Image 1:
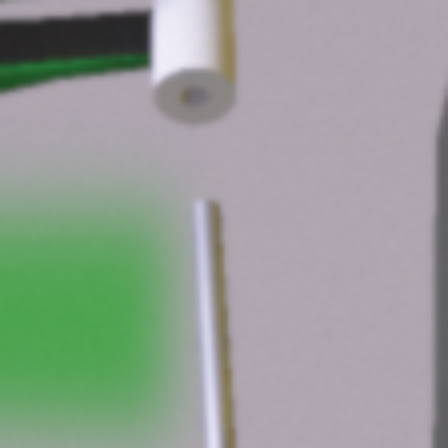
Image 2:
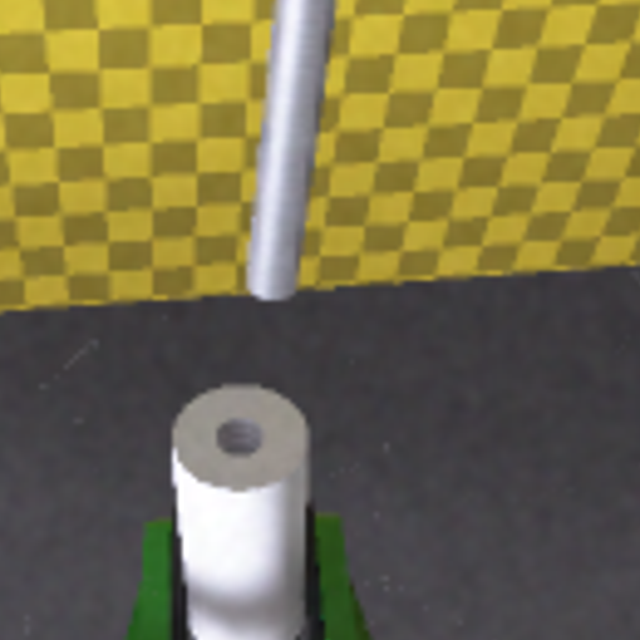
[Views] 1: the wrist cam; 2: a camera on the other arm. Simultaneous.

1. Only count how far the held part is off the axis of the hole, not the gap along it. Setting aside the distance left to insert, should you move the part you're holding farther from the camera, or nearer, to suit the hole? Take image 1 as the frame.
Nearer
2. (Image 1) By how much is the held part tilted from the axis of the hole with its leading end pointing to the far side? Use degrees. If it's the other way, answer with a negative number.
-6
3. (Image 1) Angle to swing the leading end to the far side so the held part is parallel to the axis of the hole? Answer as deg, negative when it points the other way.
6
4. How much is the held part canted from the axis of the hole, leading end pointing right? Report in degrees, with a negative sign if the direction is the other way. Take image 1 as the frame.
-3
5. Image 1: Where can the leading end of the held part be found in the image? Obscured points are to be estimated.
x=205, y=207
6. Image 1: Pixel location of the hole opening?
x=194, y=97
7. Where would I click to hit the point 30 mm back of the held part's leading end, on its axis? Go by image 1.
x=216, y=391
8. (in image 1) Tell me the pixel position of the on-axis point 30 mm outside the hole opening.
x=195, y=256
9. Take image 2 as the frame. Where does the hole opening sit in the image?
x=239, y=436
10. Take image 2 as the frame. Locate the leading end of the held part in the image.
x=271, y=282
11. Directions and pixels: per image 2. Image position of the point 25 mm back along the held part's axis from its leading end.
x=302, y=25
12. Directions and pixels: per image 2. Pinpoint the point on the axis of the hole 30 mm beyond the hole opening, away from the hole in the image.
x=231, y=198
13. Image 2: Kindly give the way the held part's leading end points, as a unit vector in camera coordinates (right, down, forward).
[-0.08, 0.68, 0.73]
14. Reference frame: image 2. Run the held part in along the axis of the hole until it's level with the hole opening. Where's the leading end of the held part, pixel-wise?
x=272, y=423
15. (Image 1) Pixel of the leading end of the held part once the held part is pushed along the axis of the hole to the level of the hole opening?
x=204, y=110
